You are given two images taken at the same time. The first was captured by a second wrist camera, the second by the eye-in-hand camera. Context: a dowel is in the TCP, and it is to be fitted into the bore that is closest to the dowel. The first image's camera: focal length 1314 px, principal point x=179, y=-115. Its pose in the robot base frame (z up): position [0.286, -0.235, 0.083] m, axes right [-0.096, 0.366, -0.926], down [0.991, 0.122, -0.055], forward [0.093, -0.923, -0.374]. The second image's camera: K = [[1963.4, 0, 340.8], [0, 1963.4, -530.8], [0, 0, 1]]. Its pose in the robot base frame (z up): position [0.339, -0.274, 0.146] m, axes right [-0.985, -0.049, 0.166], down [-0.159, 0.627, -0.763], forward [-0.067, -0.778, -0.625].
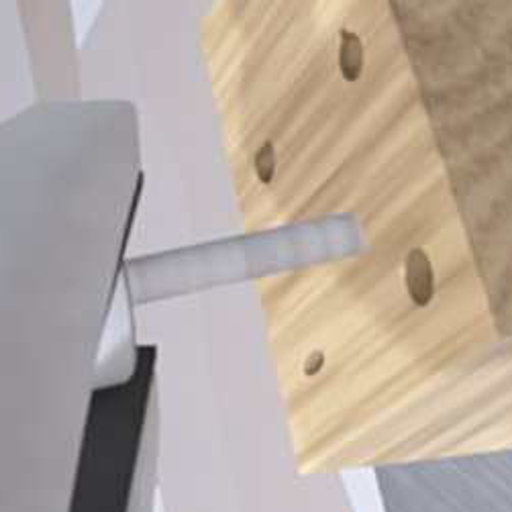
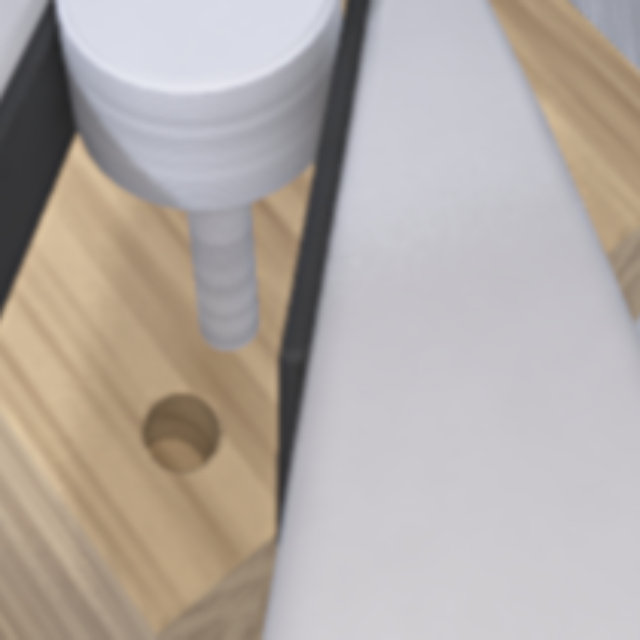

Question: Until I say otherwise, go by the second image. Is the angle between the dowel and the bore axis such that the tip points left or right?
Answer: Right

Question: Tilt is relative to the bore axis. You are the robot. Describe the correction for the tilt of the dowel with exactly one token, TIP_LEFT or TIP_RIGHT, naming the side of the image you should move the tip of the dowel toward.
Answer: TIP_LEFT

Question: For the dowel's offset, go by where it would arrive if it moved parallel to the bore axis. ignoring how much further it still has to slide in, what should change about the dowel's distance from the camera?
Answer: make it closer

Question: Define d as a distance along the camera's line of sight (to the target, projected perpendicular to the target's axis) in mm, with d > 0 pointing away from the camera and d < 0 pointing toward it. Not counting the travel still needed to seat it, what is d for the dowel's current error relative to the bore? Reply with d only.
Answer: 6.1

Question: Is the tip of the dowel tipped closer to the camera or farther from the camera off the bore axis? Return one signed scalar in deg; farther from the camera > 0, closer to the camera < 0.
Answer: -2

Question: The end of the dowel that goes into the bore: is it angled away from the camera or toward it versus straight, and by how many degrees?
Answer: Toward the camera, 2°
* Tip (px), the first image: x=355, y=232
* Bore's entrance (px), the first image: x=416, y=276
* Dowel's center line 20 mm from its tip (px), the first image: x=152, y=277
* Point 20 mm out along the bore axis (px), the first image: x=215, y=290
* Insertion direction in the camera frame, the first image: [0.93, 0.05, 0.37]
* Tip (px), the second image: x=229, y=322
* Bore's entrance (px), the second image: x=182, y=429
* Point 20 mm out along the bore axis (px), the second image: x=221, y=274
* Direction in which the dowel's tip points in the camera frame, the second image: [0.02, 0.82, 0.58]
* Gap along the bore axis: 3.4 mm
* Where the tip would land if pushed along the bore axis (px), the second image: x=222, y=346
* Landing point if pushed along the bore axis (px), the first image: x=386, y=231
